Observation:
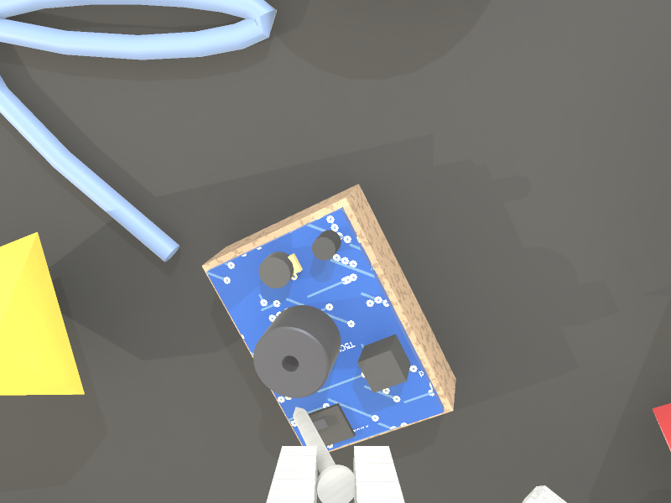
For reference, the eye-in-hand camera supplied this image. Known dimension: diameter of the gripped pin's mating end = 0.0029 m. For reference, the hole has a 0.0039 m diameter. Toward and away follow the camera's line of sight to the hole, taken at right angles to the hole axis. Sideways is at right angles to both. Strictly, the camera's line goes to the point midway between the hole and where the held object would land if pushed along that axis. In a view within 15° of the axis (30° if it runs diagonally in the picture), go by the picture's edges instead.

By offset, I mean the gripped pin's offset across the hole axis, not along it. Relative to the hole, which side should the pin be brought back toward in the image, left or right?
Left

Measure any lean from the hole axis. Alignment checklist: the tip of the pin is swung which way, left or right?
left

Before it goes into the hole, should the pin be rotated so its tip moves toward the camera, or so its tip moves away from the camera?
It should be rotated so its tip moves toward the camera.

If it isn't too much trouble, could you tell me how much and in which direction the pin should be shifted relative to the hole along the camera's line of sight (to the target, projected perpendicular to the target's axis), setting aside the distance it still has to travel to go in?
2.3 mm toward the camera

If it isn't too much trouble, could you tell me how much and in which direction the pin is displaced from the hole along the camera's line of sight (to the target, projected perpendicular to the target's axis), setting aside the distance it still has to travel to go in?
2.3 mm away from the camera

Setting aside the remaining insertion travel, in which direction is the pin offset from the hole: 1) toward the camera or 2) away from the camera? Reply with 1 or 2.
2
